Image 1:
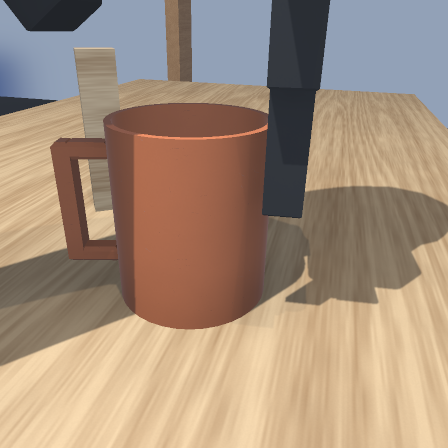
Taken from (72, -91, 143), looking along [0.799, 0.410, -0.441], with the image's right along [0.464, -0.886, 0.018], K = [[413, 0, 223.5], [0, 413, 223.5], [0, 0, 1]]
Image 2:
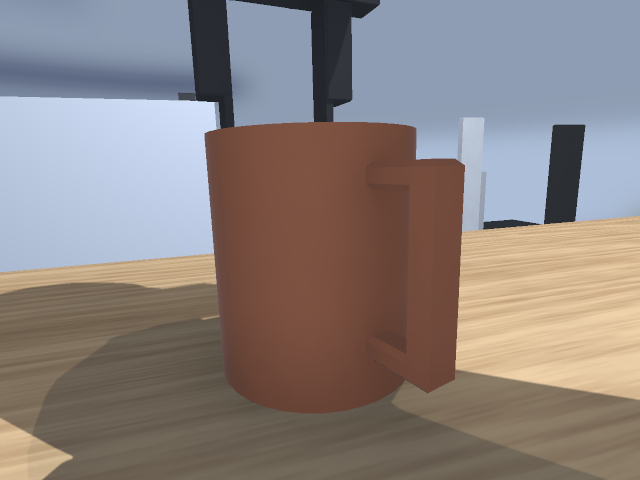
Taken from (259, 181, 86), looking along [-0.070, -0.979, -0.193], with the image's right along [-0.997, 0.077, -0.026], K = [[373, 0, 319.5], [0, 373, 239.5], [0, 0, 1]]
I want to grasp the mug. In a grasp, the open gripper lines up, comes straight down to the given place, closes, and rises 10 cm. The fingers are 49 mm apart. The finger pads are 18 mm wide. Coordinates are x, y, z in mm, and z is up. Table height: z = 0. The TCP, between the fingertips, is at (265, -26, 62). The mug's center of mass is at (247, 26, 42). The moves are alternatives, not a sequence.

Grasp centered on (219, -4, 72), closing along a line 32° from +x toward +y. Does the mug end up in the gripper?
Yes.

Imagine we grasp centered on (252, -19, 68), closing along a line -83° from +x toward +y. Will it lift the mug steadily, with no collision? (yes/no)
yes

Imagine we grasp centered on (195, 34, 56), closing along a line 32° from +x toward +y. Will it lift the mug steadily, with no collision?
No

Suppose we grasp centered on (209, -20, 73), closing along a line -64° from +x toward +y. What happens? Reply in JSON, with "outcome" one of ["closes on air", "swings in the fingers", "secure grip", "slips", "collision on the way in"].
{"outcome": "closes on air"}

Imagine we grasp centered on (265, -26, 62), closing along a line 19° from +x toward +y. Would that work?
No.

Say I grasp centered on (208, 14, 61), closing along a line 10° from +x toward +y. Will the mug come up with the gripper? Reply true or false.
true
